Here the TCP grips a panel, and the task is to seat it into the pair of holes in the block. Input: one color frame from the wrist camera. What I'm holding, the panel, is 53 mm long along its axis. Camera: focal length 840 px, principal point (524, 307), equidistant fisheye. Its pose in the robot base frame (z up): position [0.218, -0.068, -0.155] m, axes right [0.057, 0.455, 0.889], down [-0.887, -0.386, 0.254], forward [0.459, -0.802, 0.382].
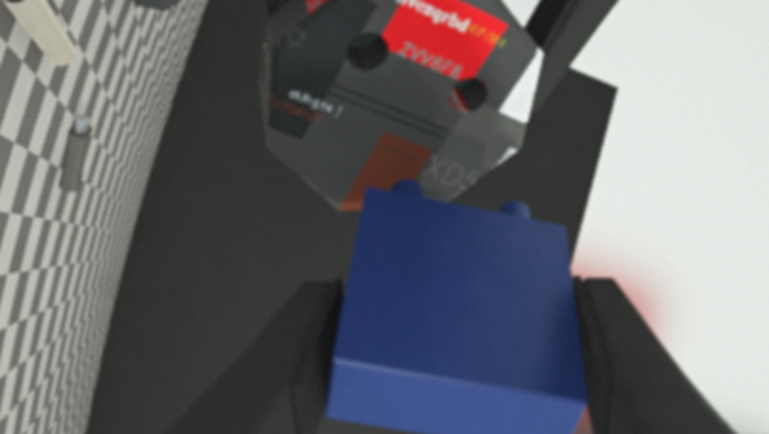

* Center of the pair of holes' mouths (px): (419, 74)
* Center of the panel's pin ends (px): (460, 201)
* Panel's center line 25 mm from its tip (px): (457, 285)
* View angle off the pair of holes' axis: 29.2°
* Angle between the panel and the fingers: 17.4°
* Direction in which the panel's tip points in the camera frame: [-0.04, -0.66, 0.75]
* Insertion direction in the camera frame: [-0.31, -0.66, 0.69]
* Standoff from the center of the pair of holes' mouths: 0.0036 m
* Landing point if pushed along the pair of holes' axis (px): (455, 190)
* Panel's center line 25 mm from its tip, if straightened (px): (498, 286)

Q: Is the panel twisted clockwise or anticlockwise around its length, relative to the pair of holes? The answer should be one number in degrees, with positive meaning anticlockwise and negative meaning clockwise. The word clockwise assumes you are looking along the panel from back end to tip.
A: 18.6

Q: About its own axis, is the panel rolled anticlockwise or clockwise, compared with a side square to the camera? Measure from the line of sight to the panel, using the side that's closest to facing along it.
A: Clockwise

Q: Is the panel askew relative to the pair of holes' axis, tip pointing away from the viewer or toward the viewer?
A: Away

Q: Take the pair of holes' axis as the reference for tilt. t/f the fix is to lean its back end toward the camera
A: false

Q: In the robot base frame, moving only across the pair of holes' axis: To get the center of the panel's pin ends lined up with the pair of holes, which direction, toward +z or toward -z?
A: -z

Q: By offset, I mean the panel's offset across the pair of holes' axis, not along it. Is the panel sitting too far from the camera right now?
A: Yes

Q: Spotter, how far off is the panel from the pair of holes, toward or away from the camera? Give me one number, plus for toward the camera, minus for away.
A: -26.7 mm

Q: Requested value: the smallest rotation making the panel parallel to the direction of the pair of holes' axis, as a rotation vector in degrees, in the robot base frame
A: [6, 14, -5]

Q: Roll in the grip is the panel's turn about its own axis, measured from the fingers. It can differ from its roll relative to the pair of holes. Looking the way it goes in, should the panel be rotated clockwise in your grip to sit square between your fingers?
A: No

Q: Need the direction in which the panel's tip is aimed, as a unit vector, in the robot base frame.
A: [0.93, -0.37, 0.08]

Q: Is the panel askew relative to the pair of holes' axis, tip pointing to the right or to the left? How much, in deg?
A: 14.0° right
